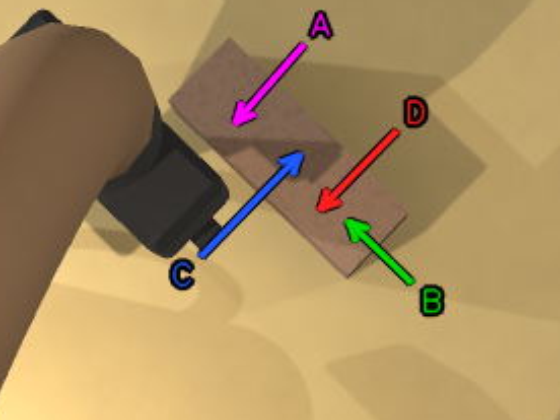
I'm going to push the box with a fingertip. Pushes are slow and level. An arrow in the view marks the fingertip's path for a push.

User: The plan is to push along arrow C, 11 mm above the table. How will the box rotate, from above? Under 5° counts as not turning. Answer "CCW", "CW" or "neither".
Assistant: neither
